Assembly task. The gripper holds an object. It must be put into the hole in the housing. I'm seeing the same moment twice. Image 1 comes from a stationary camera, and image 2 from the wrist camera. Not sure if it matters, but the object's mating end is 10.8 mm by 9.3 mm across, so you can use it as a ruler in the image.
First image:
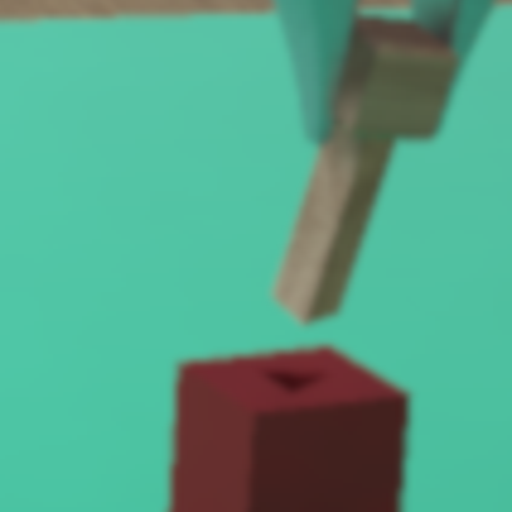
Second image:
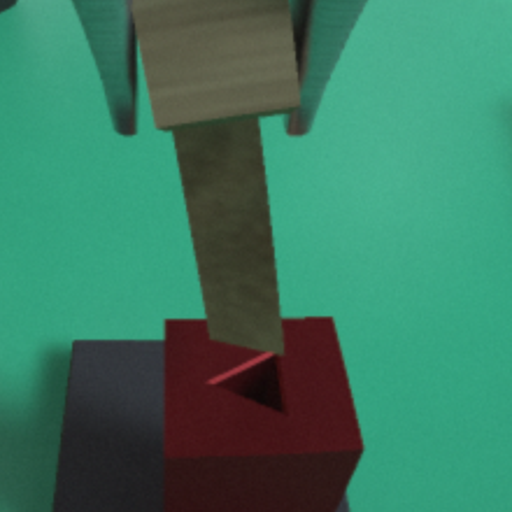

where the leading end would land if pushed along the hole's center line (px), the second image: [249, 381]
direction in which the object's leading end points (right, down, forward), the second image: [0.18, 0.87, 0.46]
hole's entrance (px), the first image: [292, 377]
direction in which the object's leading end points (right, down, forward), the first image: [-0.24, 0.89, 0.38]
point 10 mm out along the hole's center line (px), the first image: [297, 316]
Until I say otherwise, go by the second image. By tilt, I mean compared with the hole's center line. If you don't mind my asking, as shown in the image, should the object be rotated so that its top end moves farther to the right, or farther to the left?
Its top end should move 12° farther to the right.
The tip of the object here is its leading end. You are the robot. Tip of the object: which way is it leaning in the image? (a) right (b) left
a
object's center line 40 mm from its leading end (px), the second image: [214, 37]
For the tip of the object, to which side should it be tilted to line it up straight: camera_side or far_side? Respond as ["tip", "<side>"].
["tip", "far_side"]
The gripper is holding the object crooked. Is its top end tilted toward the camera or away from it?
away
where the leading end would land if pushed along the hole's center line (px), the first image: [300, 376]
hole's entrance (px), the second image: [257, 381]
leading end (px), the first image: [304, 313]
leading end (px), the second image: [256, 334]
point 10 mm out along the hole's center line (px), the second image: [265, 335]
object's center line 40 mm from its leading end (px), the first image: [382, 77]
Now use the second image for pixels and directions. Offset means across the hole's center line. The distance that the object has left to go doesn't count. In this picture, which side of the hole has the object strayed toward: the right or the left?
It has strayed toward the left.
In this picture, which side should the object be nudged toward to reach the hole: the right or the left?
It should be nudged toward the right.
